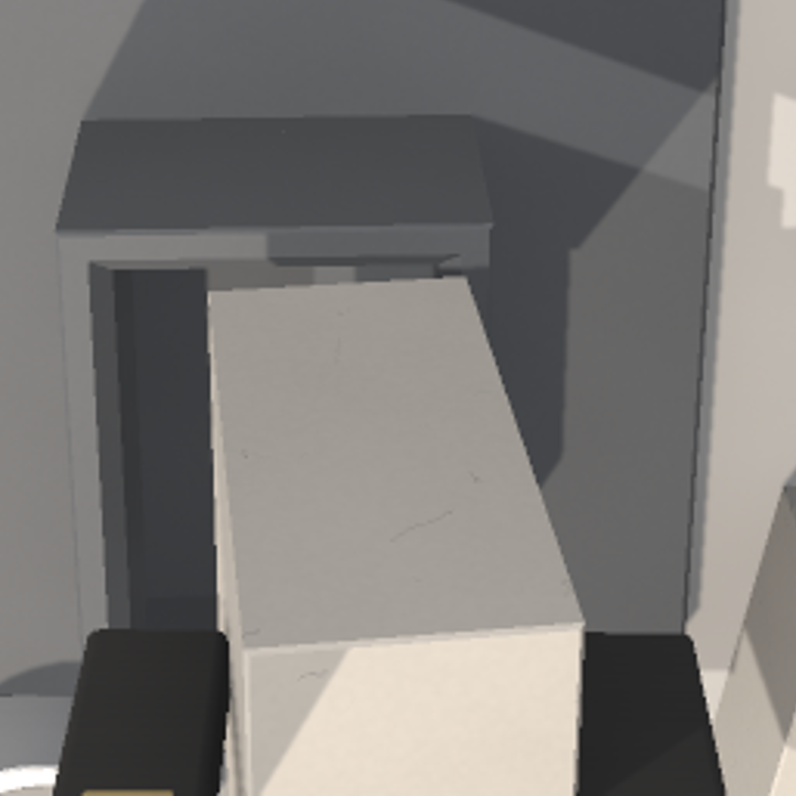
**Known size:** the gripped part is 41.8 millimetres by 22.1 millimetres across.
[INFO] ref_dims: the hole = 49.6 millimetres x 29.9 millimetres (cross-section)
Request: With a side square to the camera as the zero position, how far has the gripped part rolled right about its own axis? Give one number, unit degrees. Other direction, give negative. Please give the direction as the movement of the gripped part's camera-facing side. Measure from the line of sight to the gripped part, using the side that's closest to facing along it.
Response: 9
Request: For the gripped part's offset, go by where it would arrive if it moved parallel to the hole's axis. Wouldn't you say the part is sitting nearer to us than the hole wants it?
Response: Yes
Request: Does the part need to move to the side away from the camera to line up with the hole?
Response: Yes
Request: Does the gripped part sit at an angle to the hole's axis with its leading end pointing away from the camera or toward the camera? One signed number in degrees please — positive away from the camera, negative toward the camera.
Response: -1
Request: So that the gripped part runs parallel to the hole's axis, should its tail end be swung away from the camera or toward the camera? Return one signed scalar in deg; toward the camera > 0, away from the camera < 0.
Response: 1
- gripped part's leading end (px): (338, 489)
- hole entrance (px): (280, 509)
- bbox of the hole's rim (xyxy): [110, 274, 440, 725]
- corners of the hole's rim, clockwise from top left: (110, 280), (440, 274), (434, 718), (133, 725)
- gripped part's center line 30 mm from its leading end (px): (381, 718)
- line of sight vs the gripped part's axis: 35 degrees
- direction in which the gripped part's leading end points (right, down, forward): [-0.12, -0.36, 0.93]
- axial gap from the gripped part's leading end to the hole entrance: 10 mm
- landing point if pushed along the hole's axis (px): (336, 428)
